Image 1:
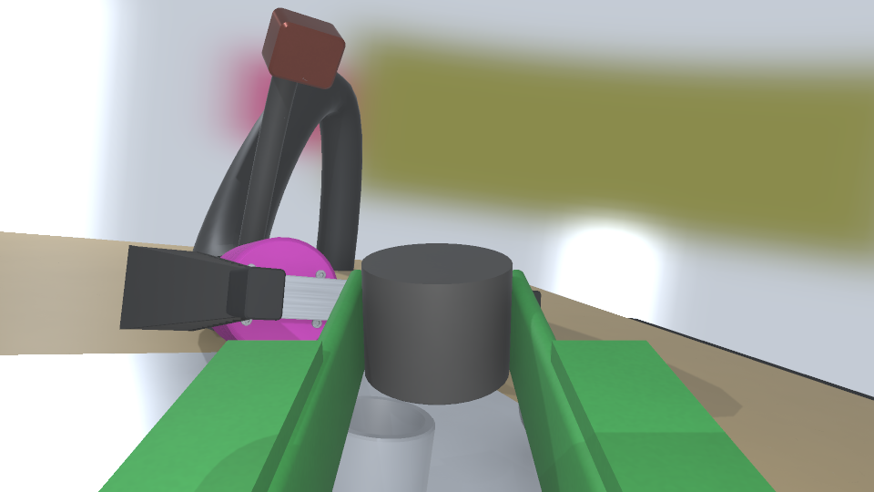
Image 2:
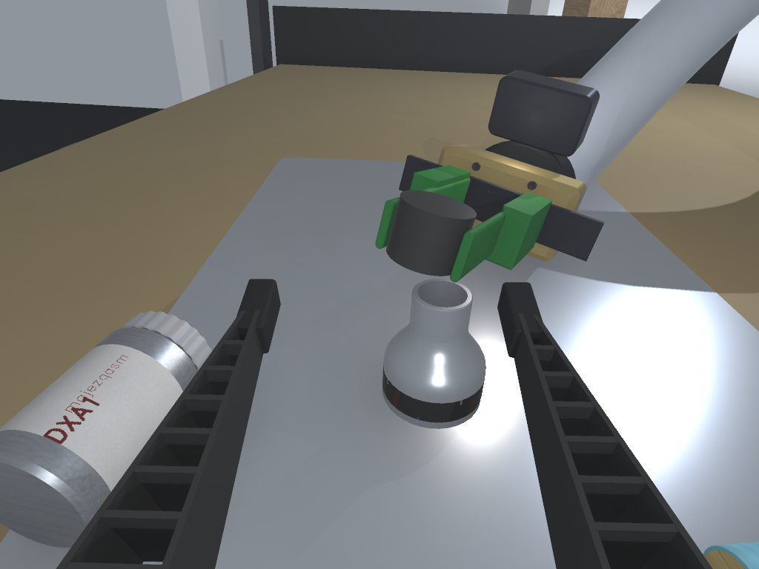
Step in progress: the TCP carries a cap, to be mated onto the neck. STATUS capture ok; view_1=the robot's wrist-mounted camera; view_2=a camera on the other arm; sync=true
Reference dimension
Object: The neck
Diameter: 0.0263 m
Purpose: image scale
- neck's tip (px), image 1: (378, 415)
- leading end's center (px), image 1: (436, 369)
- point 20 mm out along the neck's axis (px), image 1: (389, 329)
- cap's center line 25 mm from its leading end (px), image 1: (436, 262)
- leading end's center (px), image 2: (422, 258)
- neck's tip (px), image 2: (442, 293)
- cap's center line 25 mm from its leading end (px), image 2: (438, 204)
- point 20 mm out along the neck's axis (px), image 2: (447, 252)
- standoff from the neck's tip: 12.8 mm
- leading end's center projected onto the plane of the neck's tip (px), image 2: (419, 283)
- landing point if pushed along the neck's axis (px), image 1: (429, 424)

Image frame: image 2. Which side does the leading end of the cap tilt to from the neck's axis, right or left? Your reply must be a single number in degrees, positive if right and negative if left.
-11

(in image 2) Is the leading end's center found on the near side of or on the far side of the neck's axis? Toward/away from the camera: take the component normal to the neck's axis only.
far side

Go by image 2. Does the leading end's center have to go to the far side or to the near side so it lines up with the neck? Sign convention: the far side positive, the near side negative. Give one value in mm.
-5.9

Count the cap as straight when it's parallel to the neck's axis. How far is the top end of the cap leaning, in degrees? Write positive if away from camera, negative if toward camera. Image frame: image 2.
+6°

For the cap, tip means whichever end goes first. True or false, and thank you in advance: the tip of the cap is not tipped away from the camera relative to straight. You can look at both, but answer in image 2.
True
